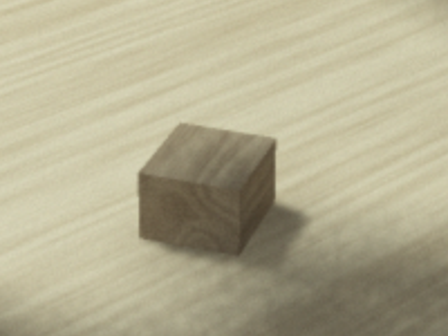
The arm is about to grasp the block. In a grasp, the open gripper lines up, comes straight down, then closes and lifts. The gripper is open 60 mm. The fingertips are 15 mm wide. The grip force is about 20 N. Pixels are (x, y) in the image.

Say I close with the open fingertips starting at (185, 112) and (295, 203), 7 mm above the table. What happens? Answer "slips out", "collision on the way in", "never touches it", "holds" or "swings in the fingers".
slips out
